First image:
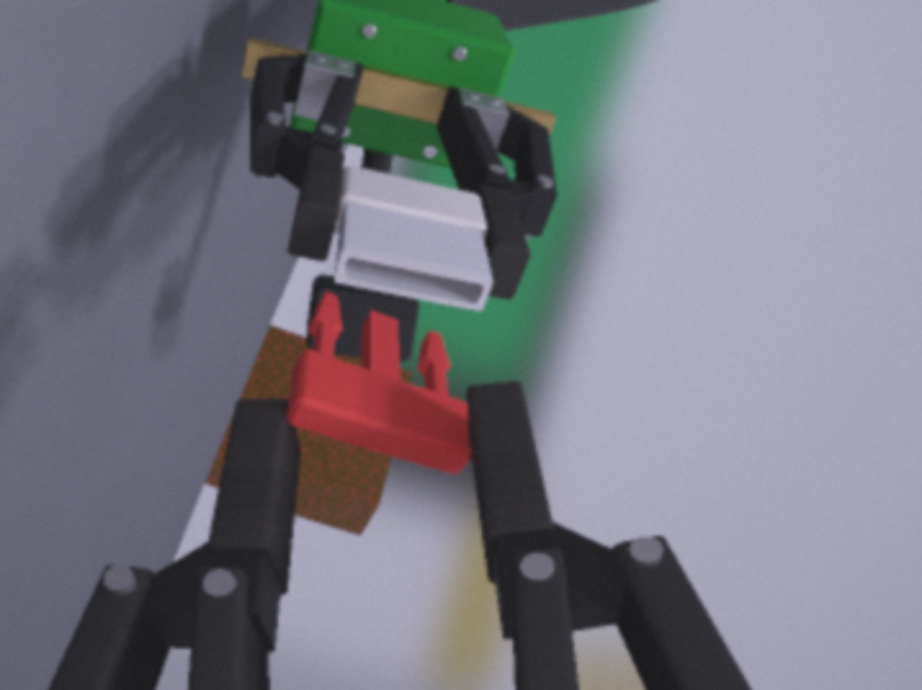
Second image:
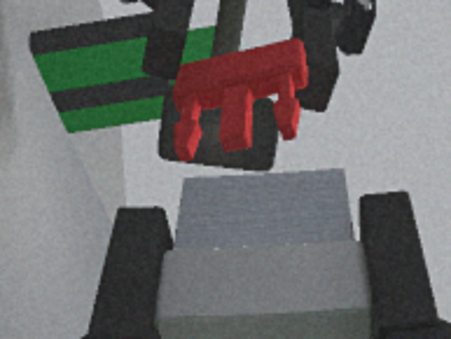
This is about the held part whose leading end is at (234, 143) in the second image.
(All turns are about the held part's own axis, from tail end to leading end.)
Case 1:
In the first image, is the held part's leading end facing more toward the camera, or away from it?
away

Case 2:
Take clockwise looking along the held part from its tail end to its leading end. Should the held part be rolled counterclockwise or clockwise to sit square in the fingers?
counterclockwise
